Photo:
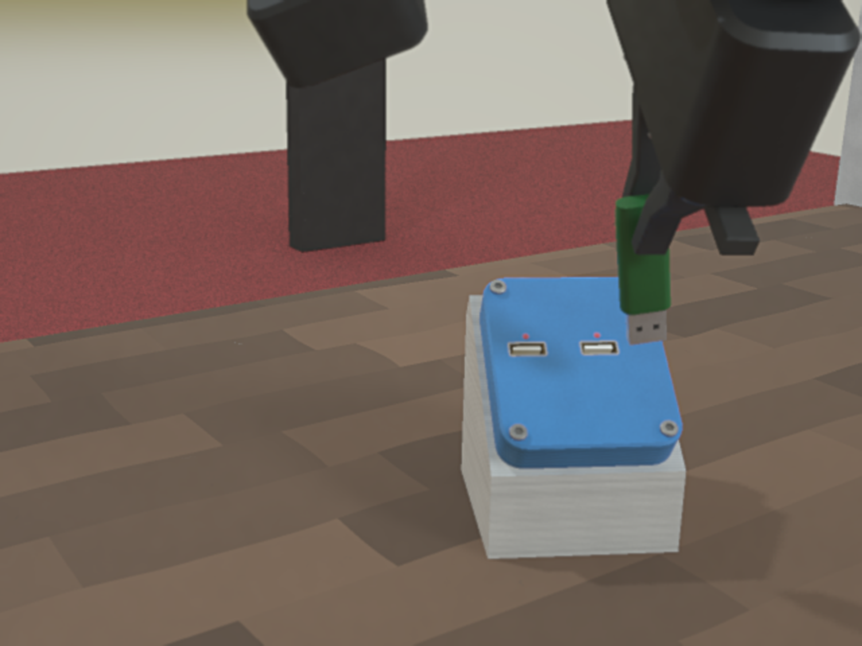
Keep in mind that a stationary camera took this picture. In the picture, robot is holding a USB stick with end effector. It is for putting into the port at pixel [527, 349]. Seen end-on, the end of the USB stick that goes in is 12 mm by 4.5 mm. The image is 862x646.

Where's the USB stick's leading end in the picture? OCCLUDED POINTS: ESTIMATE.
(646, 339)
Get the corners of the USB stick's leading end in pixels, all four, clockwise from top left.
(626, 339), (663, 333), (667, 340), (629, 346)
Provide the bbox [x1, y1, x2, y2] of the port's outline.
[509, 343, 545, 355]
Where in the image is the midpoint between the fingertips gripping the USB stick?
(642, 227)
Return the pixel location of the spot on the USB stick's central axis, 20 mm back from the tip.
(644, 284)
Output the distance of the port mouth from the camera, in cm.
38.8 cm
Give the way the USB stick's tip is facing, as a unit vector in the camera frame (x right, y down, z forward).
[0.13, 0.86, 0.49]
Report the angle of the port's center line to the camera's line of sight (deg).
37
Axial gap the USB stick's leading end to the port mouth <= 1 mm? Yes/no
no
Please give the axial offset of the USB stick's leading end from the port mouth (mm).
27
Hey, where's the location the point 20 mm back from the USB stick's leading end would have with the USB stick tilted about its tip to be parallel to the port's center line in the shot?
(661, 301)
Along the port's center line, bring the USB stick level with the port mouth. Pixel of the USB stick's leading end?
(627, 387)
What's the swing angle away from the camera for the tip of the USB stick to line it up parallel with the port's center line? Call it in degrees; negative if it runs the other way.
19
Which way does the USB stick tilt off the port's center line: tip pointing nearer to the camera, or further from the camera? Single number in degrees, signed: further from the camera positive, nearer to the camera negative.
-19
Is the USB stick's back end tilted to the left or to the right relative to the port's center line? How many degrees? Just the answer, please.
18 deg left
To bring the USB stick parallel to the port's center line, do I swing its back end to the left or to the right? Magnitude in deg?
18 deg right
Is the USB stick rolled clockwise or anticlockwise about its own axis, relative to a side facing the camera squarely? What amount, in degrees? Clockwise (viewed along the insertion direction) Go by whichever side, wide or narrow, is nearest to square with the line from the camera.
12 deg anticlockwise
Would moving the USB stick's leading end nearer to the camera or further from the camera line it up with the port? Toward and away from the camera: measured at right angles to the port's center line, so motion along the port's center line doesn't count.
further
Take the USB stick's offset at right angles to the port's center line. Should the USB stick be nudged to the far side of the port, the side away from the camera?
Yes
